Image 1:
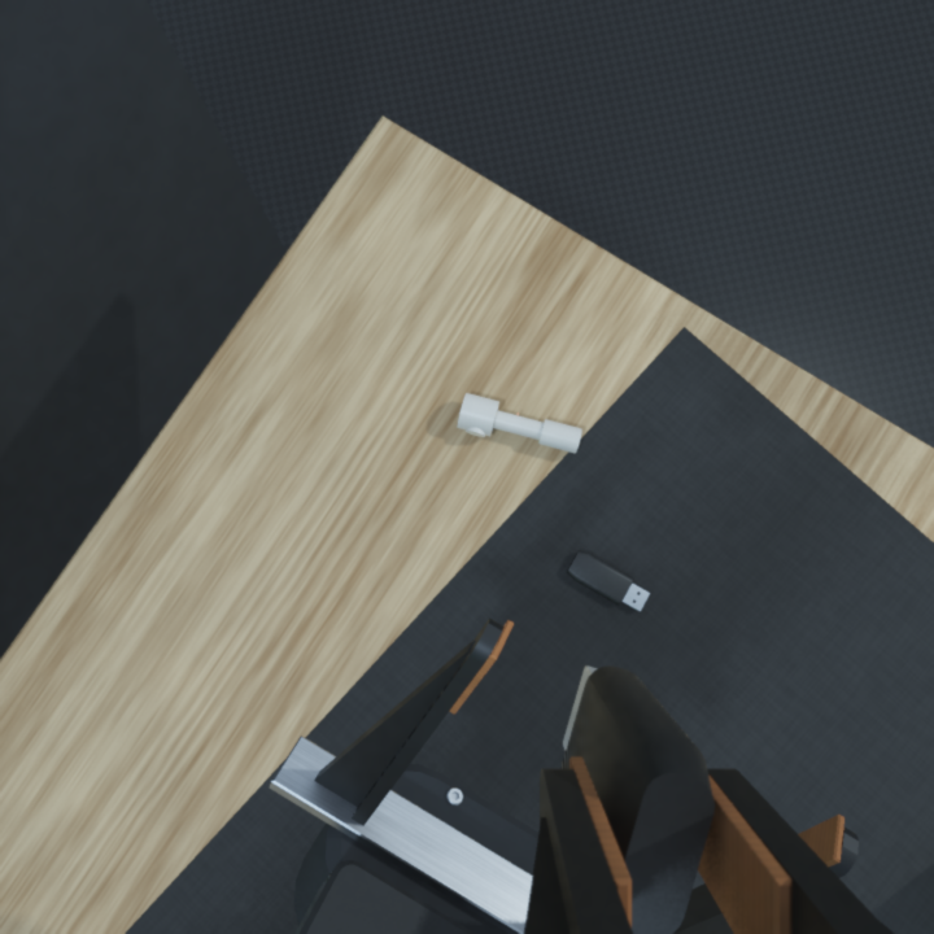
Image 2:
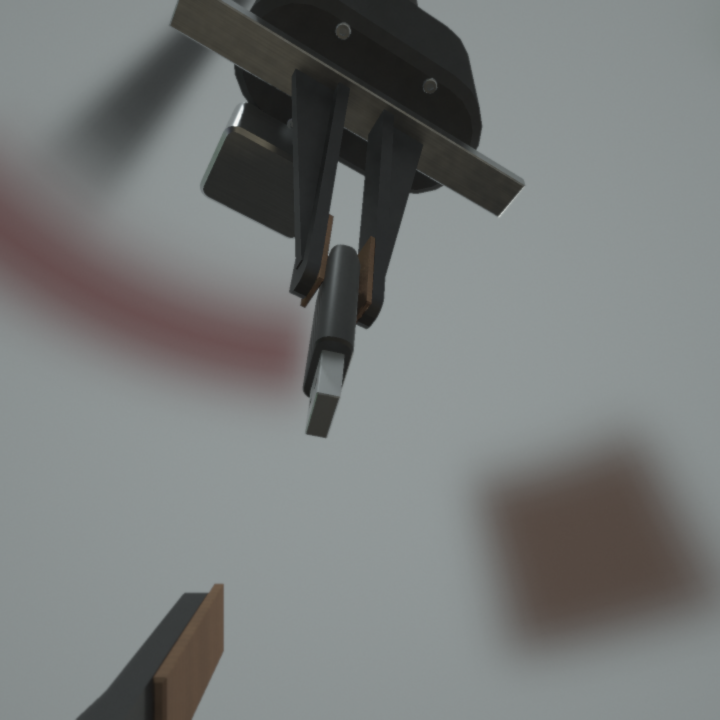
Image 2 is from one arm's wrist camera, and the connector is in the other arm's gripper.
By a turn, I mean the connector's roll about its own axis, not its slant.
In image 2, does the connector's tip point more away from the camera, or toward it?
toward
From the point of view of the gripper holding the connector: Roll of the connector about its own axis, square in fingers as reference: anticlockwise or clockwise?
clockwise
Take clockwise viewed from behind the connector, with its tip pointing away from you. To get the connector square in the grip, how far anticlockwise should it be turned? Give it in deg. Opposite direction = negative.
+16
